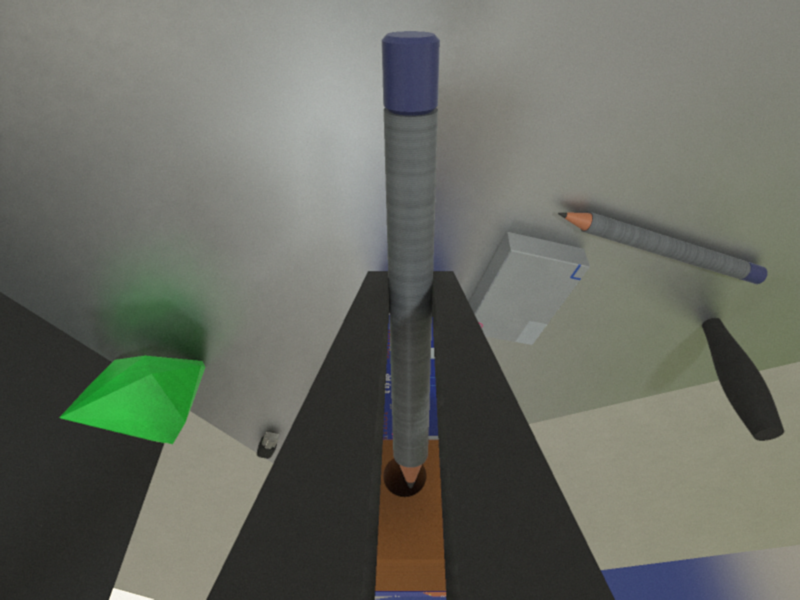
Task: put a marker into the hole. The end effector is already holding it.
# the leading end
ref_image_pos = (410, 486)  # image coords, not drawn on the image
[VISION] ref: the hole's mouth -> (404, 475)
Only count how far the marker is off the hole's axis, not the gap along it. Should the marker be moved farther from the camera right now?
Yes
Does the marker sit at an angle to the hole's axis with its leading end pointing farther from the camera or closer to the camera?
closer
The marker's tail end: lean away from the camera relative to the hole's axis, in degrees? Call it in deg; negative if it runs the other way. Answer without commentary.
13
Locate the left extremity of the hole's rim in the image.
(383, 475)
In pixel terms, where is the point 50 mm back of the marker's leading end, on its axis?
(410, 382)
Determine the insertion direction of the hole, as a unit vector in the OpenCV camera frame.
[0.00, 0.68, 0.73]
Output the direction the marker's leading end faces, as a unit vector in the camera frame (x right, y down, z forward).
[0.00, 0.83, 0.56]
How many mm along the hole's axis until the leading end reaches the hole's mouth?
17.6 mm
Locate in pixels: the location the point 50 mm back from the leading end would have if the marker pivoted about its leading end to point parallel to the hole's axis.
(410, 413)
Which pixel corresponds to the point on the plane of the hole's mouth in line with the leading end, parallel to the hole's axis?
(410, 505)
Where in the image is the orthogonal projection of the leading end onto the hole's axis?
(404, 455)
